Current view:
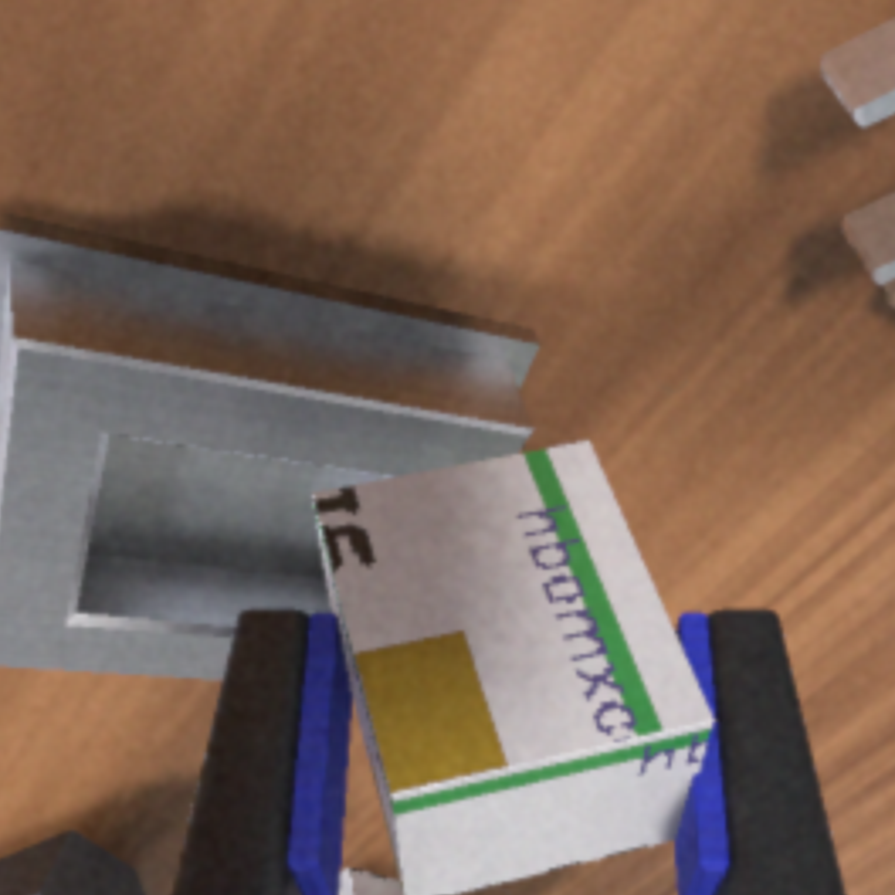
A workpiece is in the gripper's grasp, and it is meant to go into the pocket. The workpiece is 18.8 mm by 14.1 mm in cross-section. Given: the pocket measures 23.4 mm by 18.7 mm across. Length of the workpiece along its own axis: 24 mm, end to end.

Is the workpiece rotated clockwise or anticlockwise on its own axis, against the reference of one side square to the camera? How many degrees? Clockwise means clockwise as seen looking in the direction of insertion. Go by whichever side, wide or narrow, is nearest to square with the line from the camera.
12 deg clockwise

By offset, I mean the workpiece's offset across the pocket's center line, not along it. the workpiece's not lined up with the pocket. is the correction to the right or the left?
to the left

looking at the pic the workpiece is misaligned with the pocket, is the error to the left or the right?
to the right

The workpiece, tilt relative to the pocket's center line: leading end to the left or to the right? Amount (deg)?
2 deg left

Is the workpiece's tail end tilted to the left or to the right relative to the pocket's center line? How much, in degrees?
2 deg right

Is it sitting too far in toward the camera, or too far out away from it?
Too far in toward the camera

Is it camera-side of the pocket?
Yes.

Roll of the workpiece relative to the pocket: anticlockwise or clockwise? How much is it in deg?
23 deg anticlockwise

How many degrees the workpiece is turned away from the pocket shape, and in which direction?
23° counterclockwise

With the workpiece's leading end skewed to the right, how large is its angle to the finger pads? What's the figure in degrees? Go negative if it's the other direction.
-16
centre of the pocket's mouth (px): (246, 554)
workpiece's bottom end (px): (454, 538)
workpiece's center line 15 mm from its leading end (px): (512, 706)
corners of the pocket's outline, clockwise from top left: (110, 441), (422, 487), (352, 642), (75, 620)
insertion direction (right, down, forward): [-0.24, -0.81, 0.53]
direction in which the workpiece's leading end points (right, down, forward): [-0.27, -0.81, 0.51]
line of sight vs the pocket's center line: 46 deg
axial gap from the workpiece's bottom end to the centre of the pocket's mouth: 10.0 mm
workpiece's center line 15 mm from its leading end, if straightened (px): (504, 706)
